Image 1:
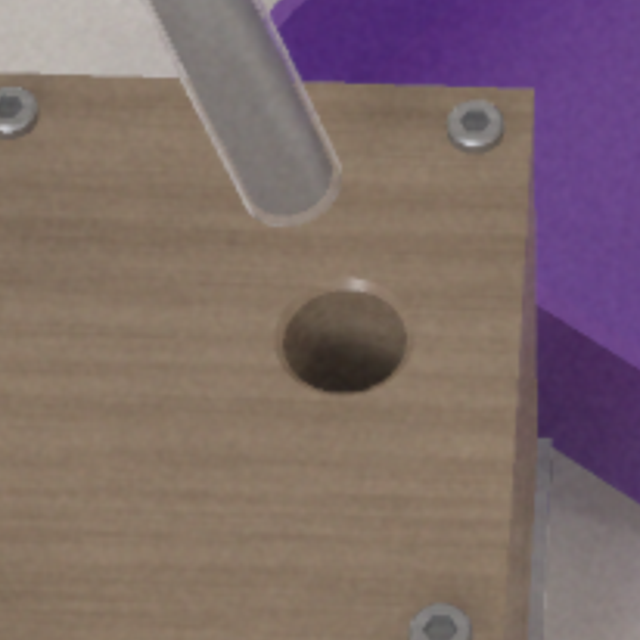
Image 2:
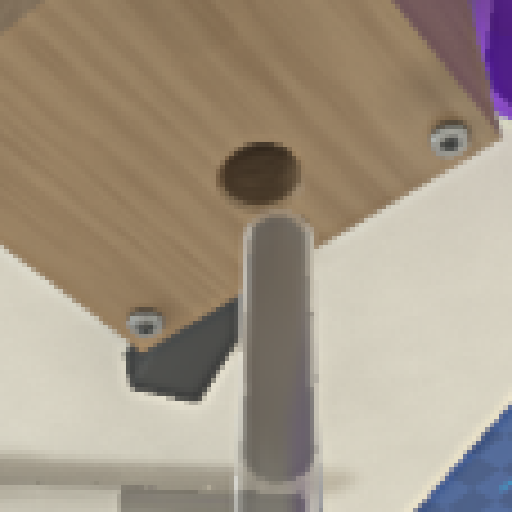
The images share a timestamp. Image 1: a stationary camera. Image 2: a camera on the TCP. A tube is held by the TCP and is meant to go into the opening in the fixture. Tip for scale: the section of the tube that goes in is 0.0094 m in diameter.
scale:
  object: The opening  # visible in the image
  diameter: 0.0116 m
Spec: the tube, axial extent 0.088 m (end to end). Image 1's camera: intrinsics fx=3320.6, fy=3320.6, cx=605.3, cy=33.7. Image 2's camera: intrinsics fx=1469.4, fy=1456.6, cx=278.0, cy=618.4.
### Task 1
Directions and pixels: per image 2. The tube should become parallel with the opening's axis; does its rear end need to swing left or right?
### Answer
right

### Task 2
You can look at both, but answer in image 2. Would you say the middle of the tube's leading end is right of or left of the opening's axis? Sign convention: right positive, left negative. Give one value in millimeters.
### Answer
1.3

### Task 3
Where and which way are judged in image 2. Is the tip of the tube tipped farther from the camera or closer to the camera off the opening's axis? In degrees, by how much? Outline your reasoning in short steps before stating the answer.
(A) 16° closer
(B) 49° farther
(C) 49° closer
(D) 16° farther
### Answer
If it were straight, the tube would be seen about 44° from end-on
It's seen about 28° from end-on
Its rear end leans 44 - 28 = 16° closer to the camera, so its tip points farther from the camera
Final answer: D

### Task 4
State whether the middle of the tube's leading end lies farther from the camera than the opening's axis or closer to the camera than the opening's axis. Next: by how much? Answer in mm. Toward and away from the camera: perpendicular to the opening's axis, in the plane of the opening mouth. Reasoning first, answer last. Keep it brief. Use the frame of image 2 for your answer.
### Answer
Image 2: tip at (278, 237), opening at (261, 178)
Image 1: tip at (296, 191), opening at (344, 336)
Let g be the gap along the axis, d the offset away from image 2's camera, and s the offset to the right in image 2
s ≈ 1.3 mm
In image 2 it looks 7.8 mm out along the axis: 0.67 g + 0.74 d = 7.8
In image 1 it looks 13.4 mm out along the axis: 0.55 g - 0.54 d + 0.63 s = 13.4
Solving: g = 17.6 mm, d = -5.4 mm
Final answer: closer, 5.4 mm
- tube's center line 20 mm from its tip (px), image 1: (221, 40)
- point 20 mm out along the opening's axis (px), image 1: (333, 211)
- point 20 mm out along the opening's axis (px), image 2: (273, 281)
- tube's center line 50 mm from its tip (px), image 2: (278, 461)
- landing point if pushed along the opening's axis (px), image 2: (268, 148)
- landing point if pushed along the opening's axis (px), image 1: (307, 300)

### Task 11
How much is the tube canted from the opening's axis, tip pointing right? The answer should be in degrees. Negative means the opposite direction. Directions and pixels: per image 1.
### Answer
15

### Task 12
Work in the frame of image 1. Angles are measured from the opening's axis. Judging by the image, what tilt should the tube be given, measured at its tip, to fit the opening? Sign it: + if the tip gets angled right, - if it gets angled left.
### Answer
-15°
